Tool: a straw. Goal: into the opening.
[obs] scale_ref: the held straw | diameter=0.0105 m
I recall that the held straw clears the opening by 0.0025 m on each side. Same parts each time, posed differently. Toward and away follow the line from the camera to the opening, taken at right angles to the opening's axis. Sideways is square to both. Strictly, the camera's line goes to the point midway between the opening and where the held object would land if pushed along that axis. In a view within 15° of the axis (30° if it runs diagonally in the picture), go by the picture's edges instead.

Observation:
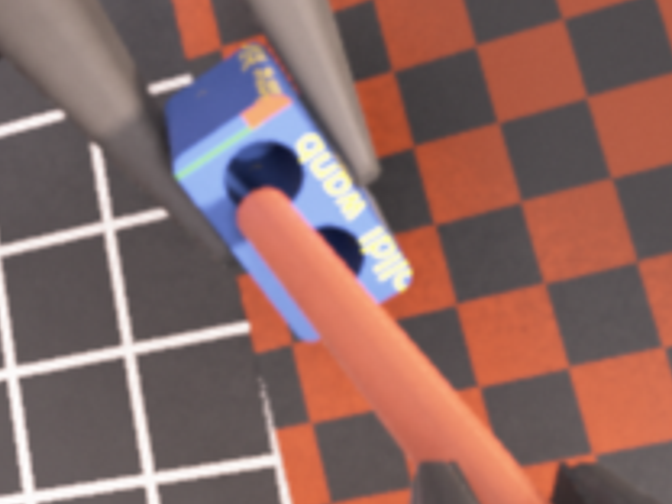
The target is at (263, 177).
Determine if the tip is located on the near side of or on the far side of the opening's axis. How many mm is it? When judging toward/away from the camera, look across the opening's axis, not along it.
far side, 6 mm
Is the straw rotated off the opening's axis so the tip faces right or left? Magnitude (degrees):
left, 11°
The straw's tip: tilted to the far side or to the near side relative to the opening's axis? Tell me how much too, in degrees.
near side, 5°
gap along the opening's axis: 4 mm

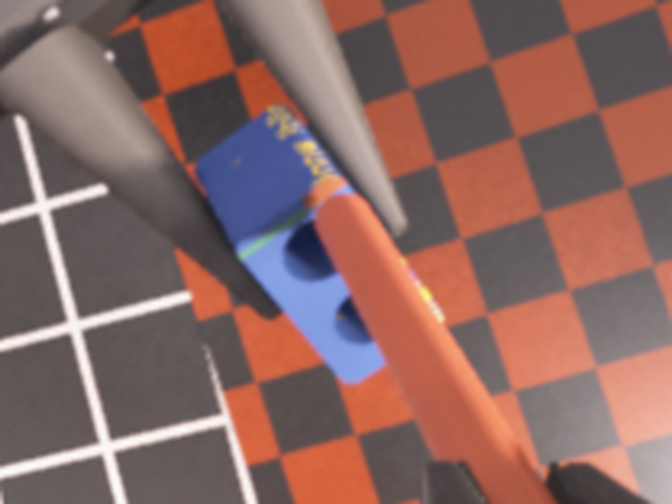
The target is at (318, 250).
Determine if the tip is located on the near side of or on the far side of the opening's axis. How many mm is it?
near side, 11 mm
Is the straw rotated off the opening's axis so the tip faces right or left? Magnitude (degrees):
right, 3°
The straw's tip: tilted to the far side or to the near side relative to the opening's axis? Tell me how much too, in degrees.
far side, 9°
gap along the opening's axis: 10 mm

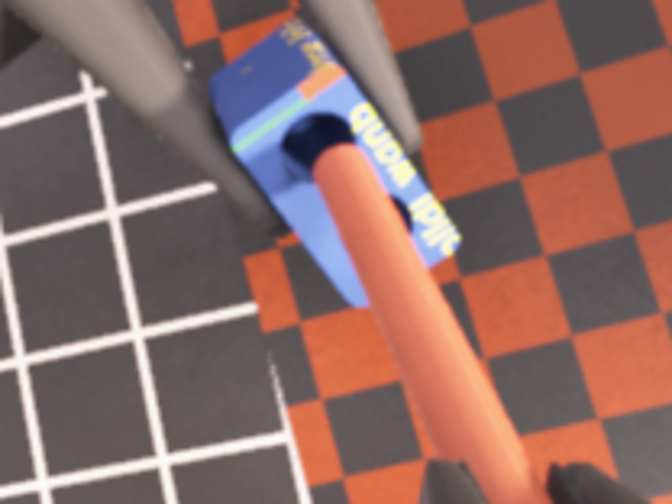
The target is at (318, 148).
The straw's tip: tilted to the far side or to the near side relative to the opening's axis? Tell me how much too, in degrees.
near side, 6°
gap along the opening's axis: 12 mm

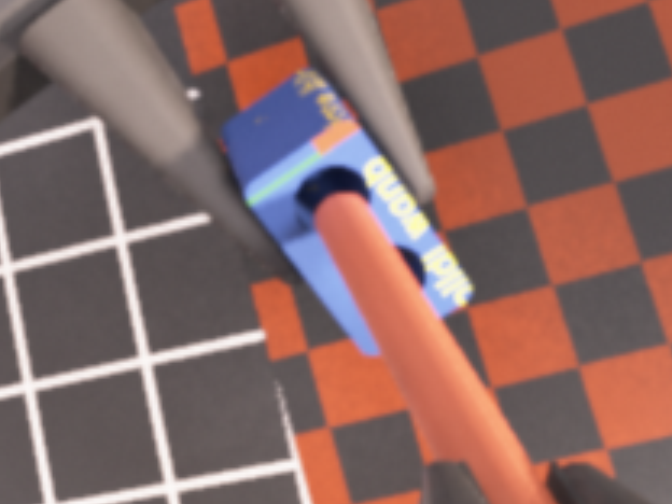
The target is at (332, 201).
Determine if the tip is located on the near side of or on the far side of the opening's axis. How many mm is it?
0 mm
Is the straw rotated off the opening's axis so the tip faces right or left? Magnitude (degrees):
0°
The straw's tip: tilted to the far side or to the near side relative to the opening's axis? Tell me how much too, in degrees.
0°
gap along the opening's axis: 9 mm

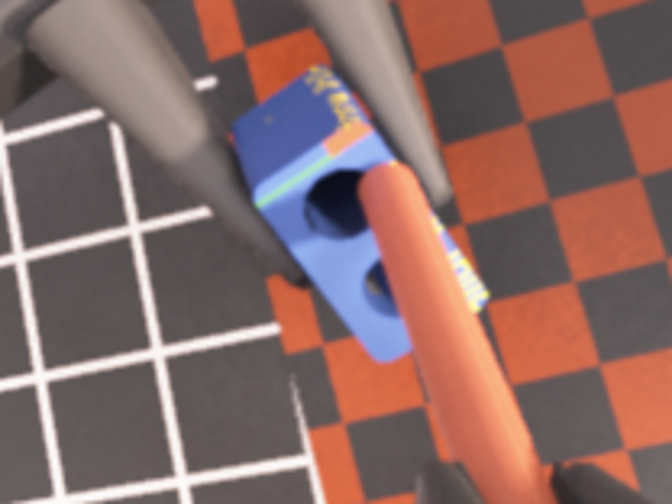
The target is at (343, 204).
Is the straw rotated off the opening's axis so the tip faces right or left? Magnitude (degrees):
right, 4°
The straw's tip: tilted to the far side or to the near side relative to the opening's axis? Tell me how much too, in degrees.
near side, 1°
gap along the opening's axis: 2 mm
